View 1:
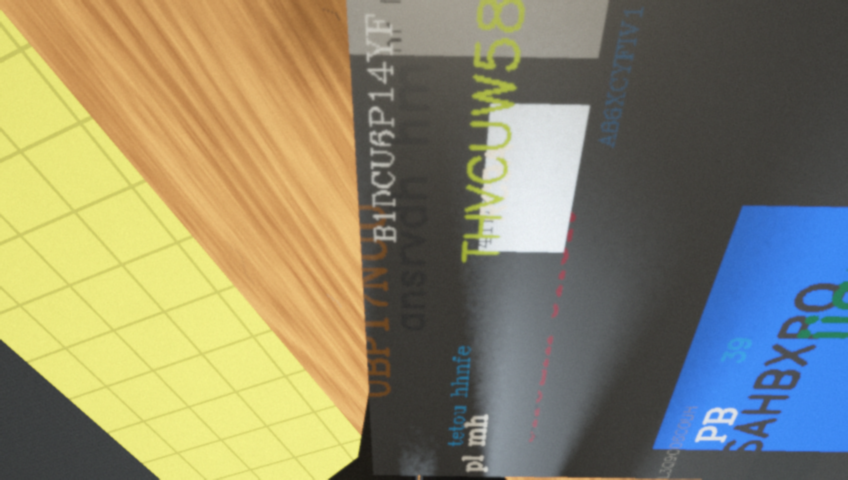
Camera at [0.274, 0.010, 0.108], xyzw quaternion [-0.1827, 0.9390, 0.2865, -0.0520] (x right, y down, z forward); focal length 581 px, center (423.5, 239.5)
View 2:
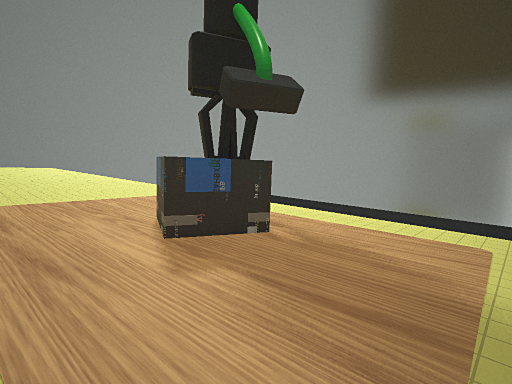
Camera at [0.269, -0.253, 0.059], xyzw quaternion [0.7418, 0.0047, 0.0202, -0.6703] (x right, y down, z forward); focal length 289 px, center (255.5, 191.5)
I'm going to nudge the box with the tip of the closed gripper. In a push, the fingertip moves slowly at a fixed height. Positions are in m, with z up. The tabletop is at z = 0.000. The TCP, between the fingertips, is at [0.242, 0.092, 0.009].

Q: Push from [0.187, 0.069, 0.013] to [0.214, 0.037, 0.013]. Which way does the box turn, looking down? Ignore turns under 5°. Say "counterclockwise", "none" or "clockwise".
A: none
